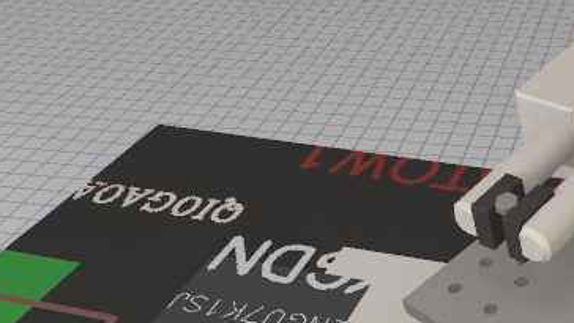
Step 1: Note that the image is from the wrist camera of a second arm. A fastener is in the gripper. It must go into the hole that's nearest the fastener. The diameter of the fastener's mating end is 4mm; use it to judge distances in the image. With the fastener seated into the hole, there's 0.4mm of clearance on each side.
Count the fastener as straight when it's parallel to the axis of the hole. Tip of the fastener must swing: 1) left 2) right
1
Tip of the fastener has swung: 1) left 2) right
2
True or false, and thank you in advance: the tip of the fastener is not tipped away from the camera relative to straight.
False
